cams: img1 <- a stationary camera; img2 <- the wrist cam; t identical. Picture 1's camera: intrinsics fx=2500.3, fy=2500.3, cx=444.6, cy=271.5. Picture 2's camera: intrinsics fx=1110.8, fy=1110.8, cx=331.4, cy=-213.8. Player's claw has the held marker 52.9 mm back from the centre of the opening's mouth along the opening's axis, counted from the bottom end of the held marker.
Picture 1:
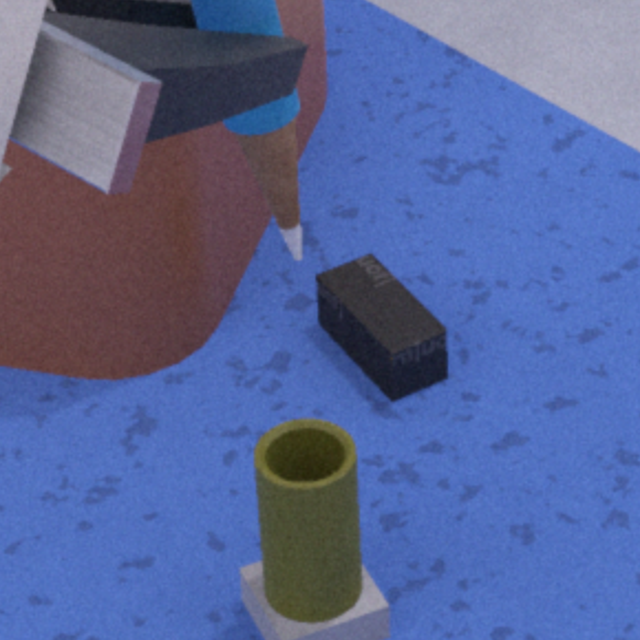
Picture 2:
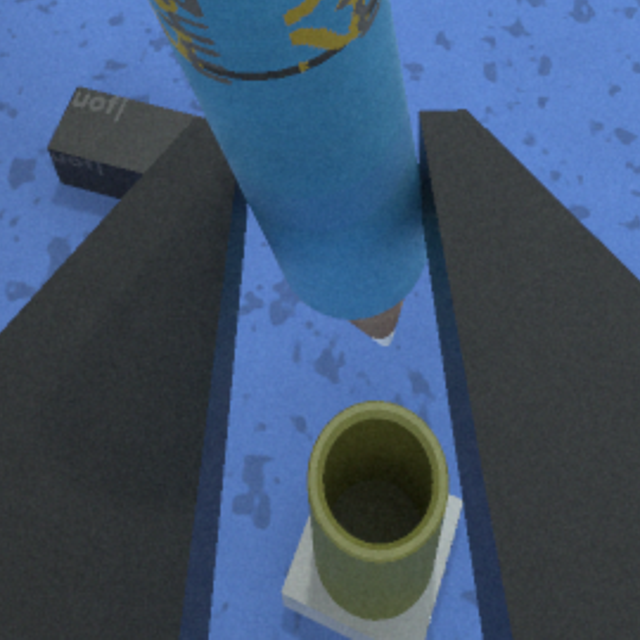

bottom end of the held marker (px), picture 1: (298, 258)
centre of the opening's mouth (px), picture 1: (305, 451)
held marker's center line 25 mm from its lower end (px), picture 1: (273, 160)
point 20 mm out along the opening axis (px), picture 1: (300, 382)
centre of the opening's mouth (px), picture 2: (377, 477)
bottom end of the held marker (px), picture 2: (385, 339)
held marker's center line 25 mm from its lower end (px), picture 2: (364, 276)
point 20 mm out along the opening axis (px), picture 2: (380, 435)
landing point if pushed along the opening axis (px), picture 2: (378, 467)
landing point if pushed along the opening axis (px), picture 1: (309, 449)
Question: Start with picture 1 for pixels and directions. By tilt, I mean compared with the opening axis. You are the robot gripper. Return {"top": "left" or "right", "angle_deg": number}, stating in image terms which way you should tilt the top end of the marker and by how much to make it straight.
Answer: {"top": "right", "angle_deg": 8}
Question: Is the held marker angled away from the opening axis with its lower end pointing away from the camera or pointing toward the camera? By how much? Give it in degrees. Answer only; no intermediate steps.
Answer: 1 degree toward
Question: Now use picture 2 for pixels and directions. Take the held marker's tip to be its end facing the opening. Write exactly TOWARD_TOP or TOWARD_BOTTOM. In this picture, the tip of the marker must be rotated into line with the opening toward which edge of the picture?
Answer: TOWARD_BOTTOM
